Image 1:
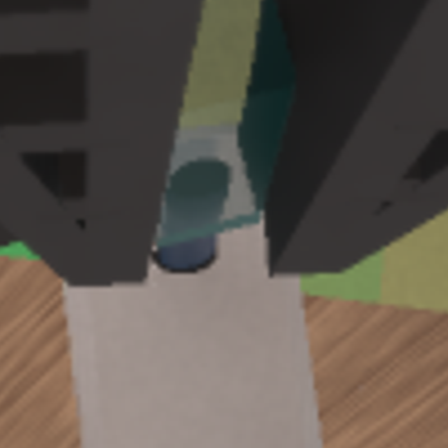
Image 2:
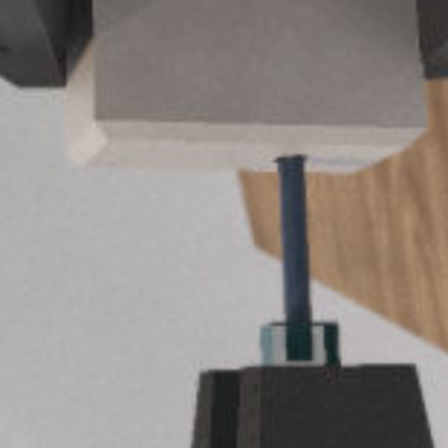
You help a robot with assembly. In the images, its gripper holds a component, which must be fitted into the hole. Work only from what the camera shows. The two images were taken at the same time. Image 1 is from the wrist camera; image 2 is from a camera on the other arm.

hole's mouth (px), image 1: (185, 253)
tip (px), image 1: (187, 252)
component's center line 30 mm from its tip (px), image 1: (212, 102)
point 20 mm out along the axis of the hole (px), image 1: (200, 161)
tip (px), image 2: (291, 161)
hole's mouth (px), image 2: (290, 159)
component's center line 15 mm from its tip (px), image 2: (299, 342)
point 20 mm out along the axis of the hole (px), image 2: (301, 404)
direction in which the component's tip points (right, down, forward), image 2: [-0.01, -0.97, 0.24]
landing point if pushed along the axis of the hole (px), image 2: (291, 159)
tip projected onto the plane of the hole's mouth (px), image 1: (186, 252)
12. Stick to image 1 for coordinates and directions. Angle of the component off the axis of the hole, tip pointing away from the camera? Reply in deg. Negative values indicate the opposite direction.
0
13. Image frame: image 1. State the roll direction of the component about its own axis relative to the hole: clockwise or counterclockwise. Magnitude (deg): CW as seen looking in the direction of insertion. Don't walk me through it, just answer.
counterclockwise, 8°
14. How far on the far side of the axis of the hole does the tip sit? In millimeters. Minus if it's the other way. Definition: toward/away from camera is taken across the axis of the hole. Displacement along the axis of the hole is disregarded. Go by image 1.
0
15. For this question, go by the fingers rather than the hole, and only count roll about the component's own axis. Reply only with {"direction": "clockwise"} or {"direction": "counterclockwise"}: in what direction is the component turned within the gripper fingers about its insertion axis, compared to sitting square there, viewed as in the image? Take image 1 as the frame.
{"direction": "counterclockwise"}
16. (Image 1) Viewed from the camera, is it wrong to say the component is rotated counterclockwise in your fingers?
No
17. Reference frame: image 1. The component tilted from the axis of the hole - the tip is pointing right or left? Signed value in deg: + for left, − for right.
0
